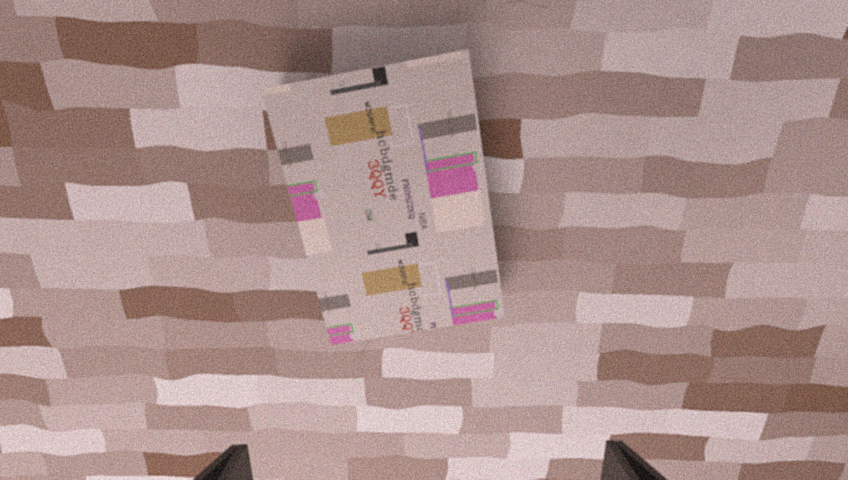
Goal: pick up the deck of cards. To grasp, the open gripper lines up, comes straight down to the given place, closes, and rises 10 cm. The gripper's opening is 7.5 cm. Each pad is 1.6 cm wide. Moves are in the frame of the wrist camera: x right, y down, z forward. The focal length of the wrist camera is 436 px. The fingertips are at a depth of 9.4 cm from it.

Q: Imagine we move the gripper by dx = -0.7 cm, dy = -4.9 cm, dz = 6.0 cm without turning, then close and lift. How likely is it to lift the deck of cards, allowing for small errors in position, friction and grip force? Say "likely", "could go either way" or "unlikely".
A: likely

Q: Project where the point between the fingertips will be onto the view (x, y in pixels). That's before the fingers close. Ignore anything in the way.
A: [407, 244]
